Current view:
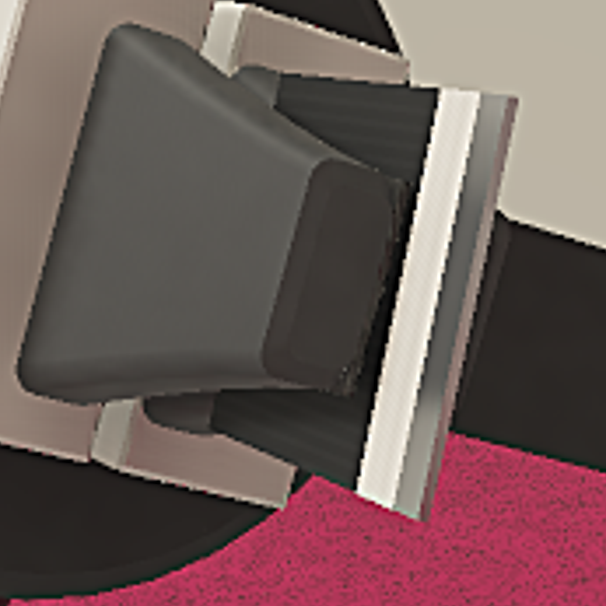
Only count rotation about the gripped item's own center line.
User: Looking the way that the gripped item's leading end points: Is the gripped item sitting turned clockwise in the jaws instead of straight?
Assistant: yes
